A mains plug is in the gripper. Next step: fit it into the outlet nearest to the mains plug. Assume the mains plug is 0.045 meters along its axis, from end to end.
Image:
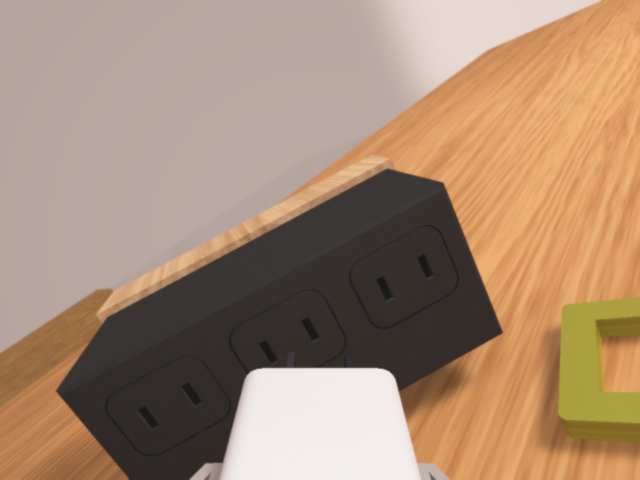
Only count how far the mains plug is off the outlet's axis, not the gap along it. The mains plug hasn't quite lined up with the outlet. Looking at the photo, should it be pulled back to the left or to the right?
It should be pulled back to the left.
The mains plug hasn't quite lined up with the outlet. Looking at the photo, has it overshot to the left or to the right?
It has overshot to the right.
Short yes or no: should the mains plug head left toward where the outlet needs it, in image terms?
Yes
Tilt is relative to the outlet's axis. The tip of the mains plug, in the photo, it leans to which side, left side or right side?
right
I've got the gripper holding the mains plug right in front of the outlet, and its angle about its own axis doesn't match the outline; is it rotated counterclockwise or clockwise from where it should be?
It's rotated 26° clockwise from where it should be.
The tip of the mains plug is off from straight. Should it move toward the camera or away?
away
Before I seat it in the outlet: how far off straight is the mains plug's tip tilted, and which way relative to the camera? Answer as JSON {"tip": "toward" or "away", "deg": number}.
{"tip": "toward", "deg": 2}
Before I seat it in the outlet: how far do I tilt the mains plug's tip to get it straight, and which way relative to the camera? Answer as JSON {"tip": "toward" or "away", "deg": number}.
{"tip": "away", "deg": 2}
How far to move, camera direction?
2 mm away from the camera.
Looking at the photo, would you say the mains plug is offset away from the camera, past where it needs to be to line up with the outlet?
No
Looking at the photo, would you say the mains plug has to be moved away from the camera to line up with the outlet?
Yes
